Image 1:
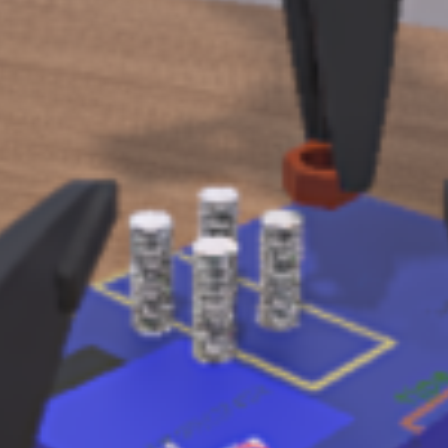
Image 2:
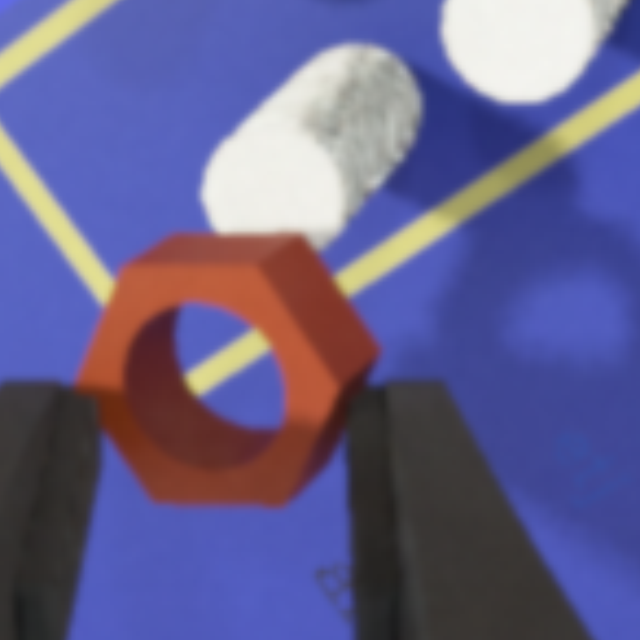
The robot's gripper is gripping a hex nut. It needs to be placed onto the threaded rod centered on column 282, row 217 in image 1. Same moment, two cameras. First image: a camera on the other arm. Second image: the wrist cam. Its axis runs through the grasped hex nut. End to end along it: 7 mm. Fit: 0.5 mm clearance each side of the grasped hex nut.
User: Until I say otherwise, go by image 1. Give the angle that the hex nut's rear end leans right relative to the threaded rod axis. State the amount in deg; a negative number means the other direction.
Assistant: 2
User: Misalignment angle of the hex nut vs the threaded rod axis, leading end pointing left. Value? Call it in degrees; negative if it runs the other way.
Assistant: 2
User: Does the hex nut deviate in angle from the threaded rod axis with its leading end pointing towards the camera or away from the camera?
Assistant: away
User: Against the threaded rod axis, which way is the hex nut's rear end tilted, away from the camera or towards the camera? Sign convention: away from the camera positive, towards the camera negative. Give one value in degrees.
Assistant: -8
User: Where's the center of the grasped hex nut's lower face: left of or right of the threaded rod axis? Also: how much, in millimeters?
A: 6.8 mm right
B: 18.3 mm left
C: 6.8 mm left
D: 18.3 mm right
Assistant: A
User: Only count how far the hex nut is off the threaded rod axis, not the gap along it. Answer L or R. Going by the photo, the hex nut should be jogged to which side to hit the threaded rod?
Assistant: L
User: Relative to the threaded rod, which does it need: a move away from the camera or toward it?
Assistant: toward
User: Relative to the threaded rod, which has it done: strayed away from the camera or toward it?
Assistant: away
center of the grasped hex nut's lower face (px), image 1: x=320, y=192
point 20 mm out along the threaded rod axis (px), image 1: x=286, y=113
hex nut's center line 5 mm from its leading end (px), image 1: x=322, y=168
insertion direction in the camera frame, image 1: [-0.05, 0.92, 0.39]
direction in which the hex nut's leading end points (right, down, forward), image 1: [-0.09, 0.86, 0.50]
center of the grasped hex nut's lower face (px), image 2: x=253, y=348
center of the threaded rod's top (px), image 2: x=273, y=197
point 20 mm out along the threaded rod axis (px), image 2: x=171, y=304
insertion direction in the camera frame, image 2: [0.23, -0.35, 0.91]
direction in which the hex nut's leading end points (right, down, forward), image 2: [0.36, -0.34, 0.87]
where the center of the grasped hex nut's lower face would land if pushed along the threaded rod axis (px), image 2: x=274, y=322
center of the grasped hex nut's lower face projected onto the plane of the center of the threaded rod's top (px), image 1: x=319, y=215
